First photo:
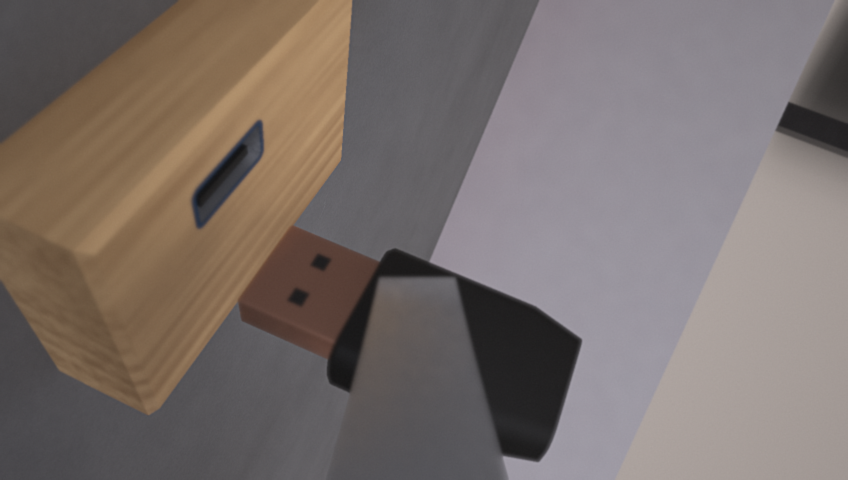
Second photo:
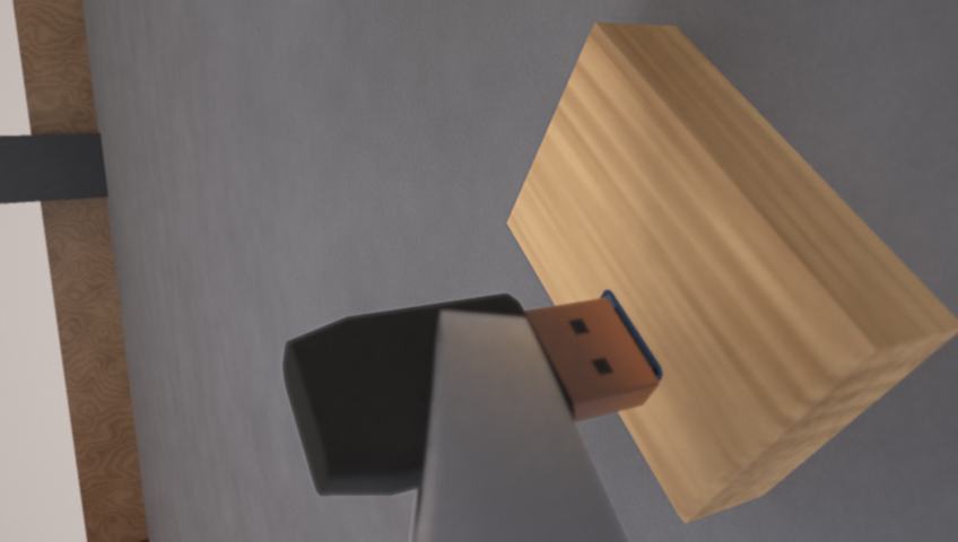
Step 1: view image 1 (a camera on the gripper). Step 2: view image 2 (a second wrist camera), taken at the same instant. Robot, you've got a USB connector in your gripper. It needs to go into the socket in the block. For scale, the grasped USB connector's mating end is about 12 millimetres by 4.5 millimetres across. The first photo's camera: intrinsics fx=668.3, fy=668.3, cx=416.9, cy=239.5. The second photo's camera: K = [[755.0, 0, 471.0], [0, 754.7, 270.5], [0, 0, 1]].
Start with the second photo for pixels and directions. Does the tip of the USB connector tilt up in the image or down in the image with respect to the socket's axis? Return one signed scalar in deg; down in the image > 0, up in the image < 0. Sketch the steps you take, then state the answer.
Tip at (624, 349)
30 mm back along its center line: (368, 402)
If it were straight, that would be at (370, 403)
The difference has a component of 1.0 px up in the image
At about 10.88 px/mm, that's 1.0 / 10.88 = 0.1 mm
Its back end leans asin(0.1 / 30) = 0° that way
Final answer: 0
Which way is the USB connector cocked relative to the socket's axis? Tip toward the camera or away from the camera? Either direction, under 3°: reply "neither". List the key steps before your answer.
If it were straight, the USB connector would be seen about 52° from end-on
It's seen about 53° from end-on
Its back end leans 53 - 52 = 1° away from the camera, so its tip points toward the camera
Final answer: neither
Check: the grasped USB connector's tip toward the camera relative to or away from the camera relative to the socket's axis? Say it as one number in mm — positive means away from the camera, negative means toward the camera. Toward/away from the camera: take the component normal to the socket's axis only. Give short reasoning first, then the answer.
The second photo: tip at (624, 349), socket at (624, 343)
The first photo: tip at (266, 271), socket at (230, 173)
Let g be the gap along the axis, d the offset away from the second photo's camera, and s the offset downward in the second photo
s ≈ 0.7 mm
In the second photo it looks 0.1 mm out along the axis: 0.79 g + 0.61 d = 0.1
In the first photo it looks 8.8 mm across the axis (down is positive): -0.91 d + 0.42 s = 8.8
Solving: g = 7.3 mm, d = -9.3 mm
Final answer: -9.3
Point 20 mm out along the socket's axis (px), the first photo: (390, 242)
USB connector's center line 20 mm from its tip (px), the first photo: (424, 339)
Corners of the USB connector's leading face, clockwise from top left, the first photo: (291, 223), (292, 245), (239, 321), (236, 300)
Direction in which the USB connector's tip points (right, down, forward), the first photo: [-0.92, -0.38, 0.14]
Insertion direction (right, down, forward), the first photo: [-0.91, -0.39, 0.14]
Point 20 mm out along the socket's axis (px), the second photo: (486, 371)
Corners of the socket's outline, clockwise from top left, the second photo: (608, 292), (659, 372), (641, 396), (592, 317)
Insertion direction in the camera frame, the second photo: [0.88, -0.12, 0.46]
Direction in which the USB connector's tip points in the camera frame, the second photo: [0.89, -0.12, 0.45]
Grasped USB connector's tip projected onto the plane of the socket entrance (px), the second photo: (675, 339)
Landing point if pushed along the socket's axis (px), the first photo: (210, 246)
